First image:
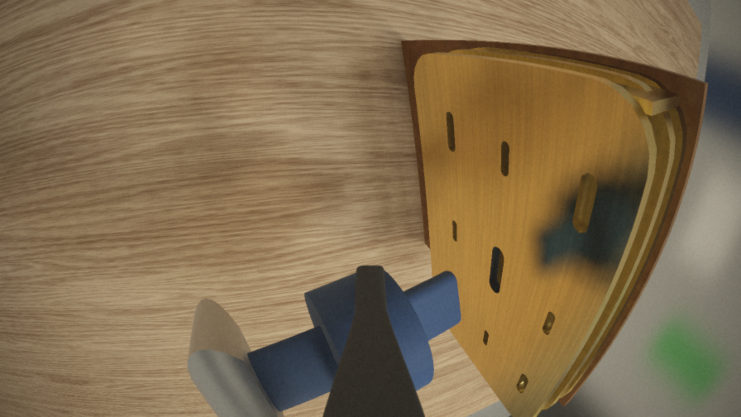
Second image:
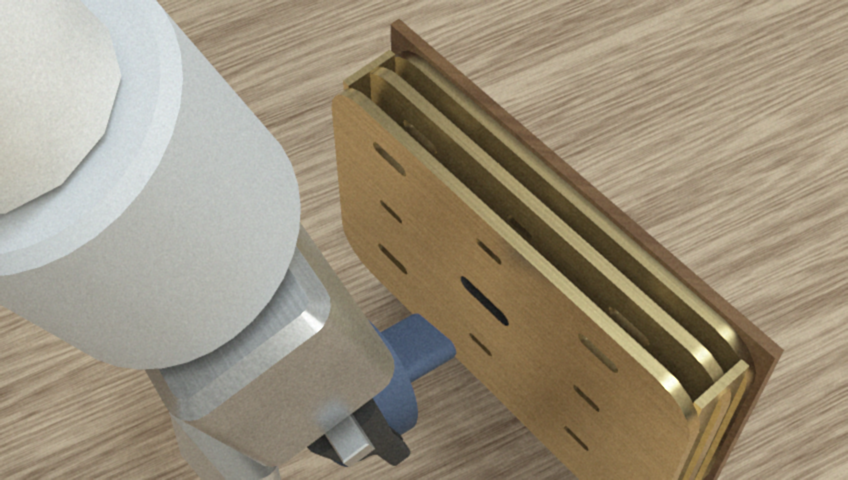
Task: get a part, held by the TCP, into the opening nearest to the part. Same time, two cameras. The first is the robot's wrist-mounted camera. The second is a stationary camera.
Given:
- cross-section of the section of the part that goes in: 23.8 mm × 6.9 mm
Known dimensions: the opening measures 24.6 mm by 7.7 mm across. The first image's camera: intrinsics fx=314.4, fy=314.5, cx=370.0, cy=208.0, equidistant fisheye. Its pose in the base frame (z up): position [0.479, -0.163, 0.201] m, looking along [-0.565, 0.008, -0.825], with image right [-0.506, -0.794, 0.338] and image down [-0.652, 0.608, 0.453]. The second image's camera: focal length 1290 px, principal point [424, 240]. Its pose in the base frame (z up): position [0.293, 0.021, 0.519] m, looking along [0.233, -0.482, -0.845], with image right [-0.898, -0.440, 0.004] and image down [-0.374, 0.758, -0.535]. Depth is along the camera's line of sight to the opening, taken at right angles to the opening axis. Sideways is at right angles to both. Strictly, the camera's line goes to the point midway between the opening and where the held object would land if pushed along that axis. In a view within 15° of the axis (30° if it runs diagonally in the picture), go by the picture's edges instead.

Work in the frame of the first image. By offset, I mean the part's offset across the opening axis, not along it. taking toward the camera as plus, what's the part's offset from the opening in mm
+2 mm

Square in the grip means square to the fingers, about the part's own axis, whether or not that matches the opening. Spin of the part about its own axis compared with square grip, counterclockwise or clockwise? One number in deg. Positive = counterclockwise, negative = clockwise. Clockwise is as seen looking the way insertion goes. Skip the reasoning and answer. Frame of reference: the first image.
17

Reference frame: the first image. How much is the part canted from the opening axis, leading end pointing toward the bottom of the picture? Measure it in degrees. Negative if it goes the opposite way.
-4

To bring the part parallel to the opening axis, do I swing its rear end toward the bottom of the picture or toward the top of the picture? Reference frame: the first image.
Up

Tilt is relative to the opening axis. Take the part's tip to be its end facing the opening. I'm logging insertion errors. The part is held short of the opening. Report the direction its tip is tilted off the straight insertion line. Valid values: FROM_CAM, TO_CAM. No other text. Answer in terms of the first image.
FROM_CAM

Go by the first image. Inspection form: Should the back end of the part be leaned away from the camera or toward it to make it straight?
The back end should be leaned 9° away from the camera.

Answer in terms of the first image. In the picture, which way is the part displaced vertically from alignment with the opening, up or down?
Down

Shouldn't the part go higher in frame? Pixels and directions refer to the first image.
Yes

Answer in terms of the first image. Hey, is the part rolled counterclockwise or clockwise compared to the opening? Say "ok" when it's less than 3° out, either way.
Counterclockwise

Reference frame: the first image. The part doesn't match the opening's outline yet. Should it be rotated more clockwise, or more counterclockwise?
It should be rotated more clockwise.
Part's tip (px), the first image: [453, 297]
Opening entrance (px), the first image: [496, 271]
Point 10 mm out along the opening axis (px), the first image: [476, 281]
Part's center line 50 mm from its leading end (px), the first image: [331, 357]
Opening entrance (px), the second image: [484, 300]
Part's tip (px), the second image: [435, 334]
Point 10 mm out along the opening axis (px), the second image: [462, 317]
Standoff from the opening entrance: 22 mm
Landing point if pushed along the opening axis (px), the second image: [483, 296]
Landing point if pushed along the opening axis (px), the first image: [500, 274]

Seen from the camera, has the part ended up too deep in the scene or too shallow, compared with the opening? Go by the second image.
Too shallow

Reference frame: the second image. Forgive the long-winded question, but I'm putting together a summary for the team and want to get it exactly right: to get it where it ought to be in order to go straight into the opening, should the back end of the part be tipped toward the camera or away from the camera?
Away

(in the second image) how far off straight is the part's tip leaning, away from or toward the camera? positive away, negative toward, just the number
+6°
